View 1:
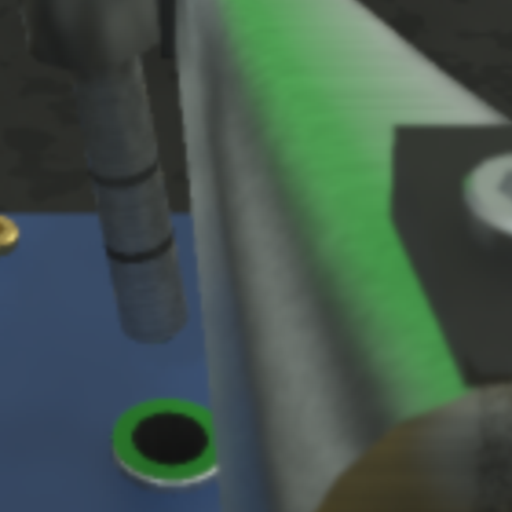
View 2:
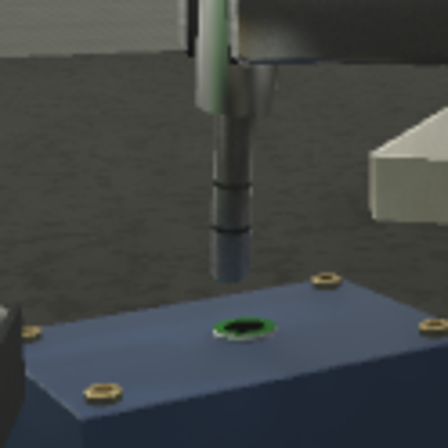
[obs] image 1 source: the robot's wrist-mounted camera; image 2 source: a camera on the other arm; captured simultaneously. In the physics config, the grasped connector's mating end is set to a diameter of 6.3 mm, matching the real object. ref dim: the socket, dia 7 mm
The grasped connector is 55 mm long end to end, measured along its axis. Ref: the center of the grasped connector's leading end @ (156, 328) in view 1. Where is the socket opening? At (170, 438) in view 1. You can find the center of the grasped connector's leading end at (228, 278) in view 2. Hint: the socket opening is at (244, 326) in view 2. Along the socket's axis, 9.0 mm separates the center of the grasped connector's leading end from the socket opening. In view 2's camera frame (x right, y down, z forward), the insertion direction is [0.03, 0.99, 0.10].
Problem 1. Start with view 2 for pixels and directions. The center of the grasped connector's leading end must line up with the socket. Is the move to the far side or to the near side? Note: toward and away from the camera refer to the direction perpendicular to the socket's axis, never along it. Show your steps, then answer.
View 2: bottom at (228, 278), socket at (244, 326)
View 1: bottom at (156, 328), socket at (170, 438)
Let g be the gap along the axis, d the offset away from view 2's camera, and s the offset to the right in view 2
s ≈ -2.3 mm
In view 2 it looks 7.9 mm out along the axis: 0.96 g + 0.28 d = 7.9
In view 1 it looks -1.4 mm across the axis (right is positive): 0.93 d - 0.38 s = -1.4
Solving: g = 8.9 mm, d = -2.4 mm
Final answer: far side
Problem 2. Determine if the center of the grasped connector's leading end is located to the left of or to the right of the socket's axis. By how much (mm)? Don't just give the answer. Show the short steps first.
Bottom at (228, 278), socket at (244, 326)
Gap along the axis ≈ 9.0 mm
Pushed straight in, it lands at (230, 331)
Its miss has a component of 14.2 px left
Scale that way ≈ 6.08 px/mm
Offset = 14.2 / 6.08 = 2.3 mm
Final answer: left, 2.3 mm
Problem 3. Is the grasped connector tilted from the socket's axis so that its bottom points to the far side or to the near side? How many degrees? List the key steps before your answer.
If it were straight, the grasped connector would be seen about 75° from end-on
It's seen about 66° from end-on
Its rear end leans 75 - 66 = 9° to the near side, so its bottom points to the far side
Final answer: far side, 9°
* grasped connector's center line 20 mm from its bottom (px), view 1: (118, 132)
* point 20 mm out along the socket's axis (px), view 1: (172, 240)
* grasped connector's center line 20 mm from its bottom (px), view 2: (233, 163)
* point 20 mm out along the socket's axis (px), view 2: (240, 208)
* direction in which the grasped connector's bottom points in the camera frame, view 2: [-0.05, 0.96, 0.26]
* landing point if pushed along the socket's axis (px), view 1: (155, 414)
